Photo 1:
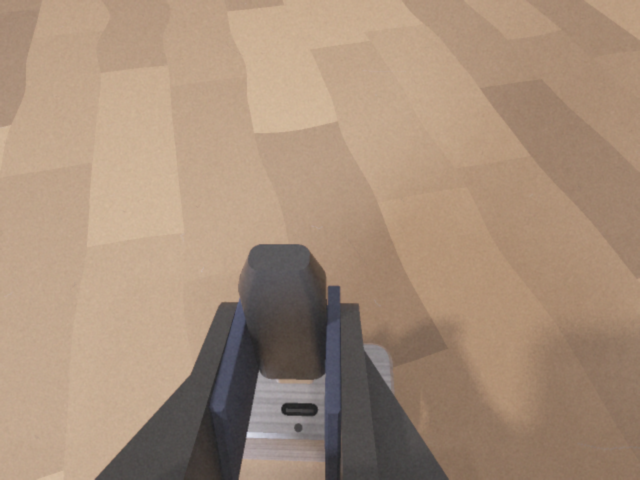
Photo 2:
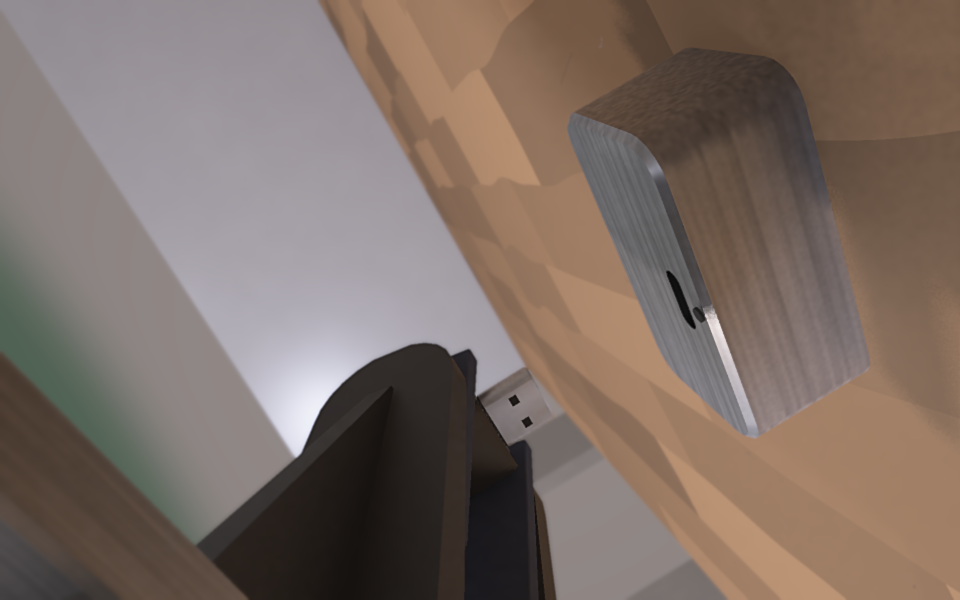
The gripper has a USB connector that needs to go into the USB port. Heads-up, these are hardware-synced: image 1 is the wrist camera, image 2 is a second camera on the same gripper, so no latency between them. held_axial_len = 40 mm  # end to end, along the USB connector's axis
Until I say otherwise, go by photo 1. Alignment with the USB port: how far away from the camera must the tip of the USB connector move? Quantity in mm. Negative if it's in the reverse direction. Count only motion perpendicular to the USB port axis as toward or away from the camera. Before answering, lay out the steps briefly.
Photo 1: tip at (295, 378), USB port at (299, 409)
Photo 2: tip at (540, 391), USB port at (681, 300)
Let g be the gap along the axis, d the offset away from photo 1's camera, and s the offset to the right in photo 1
s ≈ -0.2 mm
In photo 1 it looks 6.1 mm out along the axis: 0.36 g + 0.93 d = 6.1
In photo 2 it looks 19.8 mm out along the axis: 0.96 g + 0.25 d - 0.12 s = 19.8
Solving: g = 21.0 mm, d = -1.6 mm
=> 1.6
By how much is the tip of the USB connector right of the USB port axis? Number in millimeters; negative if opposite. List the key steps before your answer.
Tip at (295, 378), USB port at (299, 409)
Gap along the axis ≈ 20.9 mm
Pushed straight in, it lands at (299, 415)
Its miss has a component of 1.0 px left
Scale that way ≈ 4.18 px/mm
Offset = 1.0 / 4.18 = 0.2 mm
=> -0.2
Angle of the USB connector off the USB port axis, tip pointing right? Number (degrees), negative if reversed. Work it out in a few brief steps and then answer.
Tip at (295, 378)
30 mm back along its center line: (284, 297)
If it were straight, that would be at (288, 297)
The difference has a component of 3.6 px left
At about 6.33 px/mm, that's 3.6 / 6.33 = 0.6 mm
Its rear end leans asin(0.6 / 30) = 1° that way, so its tip points right
=> 1
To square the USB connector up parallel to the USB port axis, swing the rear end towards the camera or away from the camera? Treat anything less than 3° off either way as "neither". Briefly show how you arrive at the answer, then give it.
Tip at (295, 378)
30 mm back along its center line: (284, 297)
If it were straight, that would be at (288, 297)
The difference has a component of 0.5 px away from the camera
At about 5.28 px/mm, that's 0.5 / 5.28 = 0.1 mm
Its rear end leans asin(0.1 / 30) = 0° that way
=> neither
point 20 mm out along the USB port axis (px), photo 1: (296, 373)
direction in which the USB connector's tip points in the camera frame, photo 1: [0.02, 0.65, 0.76]
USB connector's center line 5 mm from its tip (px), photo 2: (505, 413)
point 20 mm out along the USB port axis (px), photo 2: (543, 382)
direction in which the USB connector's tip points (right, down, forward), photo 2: [0.85, -0.52, 0.04]
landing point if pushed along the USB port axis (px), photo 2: (687, 304)
